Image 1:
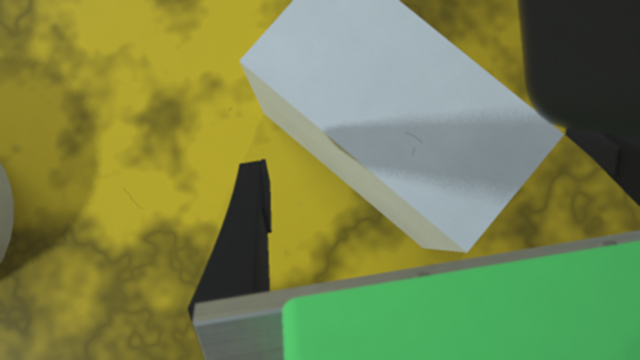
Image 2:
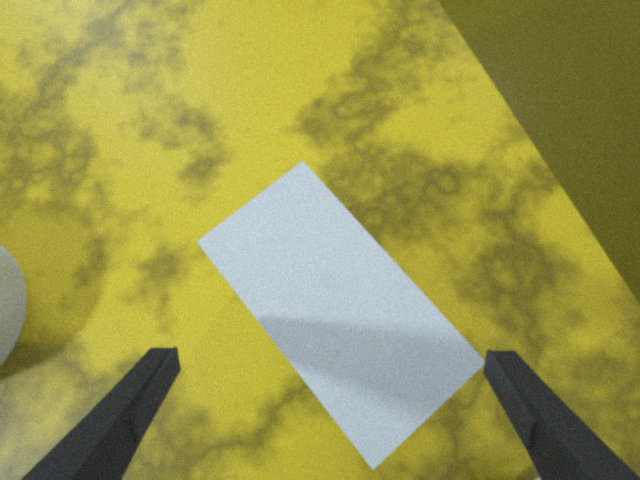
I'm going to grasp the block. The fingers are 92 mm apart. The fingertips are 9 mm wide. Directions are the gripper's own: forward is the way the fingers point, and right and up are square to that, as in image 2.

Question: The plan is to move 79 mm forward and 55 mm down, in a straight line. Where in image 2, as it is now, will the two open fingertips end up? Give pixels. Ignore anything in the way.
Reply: [245, 352] and [415, 354]

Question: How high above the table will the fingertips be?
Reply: 8 mm

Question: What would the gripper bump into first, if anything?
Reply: The block
